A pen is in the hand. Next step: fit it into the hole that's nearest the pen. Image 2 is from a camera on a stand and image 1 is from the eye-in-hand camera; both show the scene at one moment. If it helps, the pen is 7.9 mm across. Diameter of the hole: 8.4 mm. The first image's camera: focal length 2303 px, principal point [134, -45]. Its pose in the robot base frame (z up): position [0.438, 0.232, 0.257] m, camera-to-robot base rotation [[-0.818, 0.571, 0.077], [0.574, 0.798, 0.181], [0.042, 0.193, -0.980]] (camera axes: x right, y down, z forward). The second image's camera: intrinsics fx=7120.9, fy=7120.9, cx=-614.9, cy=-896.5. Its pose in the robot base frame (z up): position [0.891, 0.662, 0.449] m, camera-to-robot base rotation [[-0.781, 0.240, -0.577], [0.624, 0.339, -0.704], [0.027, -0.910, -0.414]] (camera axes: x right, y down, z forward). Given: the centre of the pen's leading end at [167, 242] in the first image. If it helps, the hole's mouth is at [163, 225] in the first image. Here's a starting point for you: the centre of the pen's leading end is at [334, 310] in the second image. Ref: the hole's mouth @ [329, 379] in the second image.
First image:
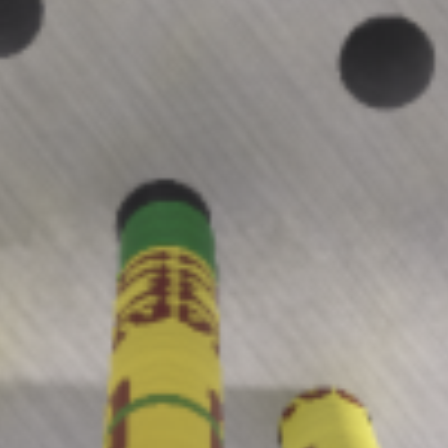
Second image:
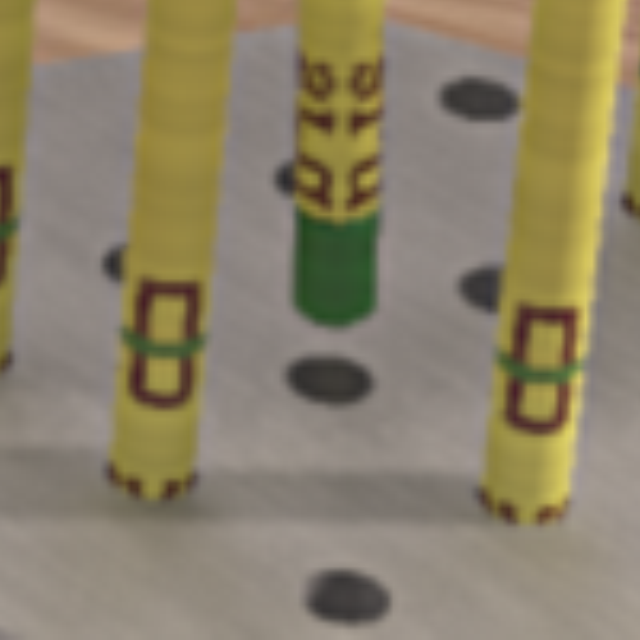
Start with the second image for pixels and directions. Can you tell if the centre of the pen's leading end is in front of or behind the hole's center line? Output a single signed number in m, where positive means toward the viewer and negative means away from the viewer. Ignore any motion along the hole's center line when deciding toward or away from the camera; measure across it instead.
-0.0008
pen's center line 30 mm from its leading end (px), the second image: [340, 37]
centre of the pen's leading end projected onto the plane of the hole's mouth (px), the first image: [163, 216]
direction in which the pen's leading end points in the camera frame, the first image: [0.02, -0.19, 0.98]
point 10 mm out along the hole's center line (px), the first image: [169, 263]
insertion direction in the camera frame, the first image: [-0.04, -0.19, 0.98]
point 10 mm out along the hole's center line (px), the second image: [338, 290]

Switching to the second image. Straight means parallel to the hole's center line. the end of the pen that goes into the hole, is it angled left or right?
right
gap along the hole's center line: 0.0071 m
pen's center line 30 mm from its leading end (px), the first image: [165, 376]
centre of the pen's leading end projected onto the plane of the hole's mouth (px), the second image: [327, 374]
